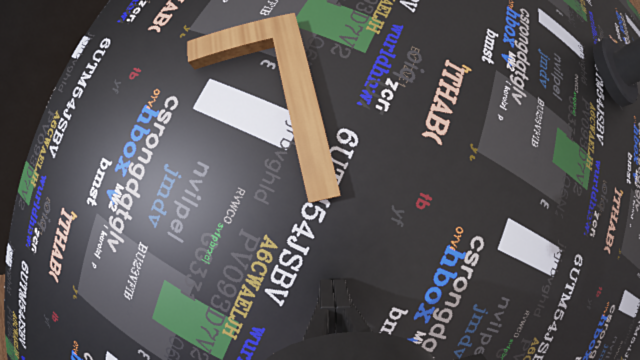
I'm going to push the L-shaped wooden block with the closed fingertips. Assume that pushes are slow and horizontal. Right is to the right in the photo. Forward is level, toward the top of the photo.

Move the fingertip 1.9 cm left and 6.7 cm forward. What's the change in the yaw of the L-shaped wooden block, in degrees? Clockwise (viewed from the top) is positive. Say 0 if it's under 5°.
0

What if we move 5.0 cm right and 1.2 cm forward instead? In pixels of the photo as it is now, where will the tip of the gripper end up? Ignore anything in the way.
[410, 270]

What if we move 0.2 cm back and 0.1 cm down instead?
[332, 294]

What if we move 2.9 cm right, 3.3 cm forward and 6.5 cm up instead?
[414, 255]

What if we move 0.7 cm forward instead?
[332, 281]
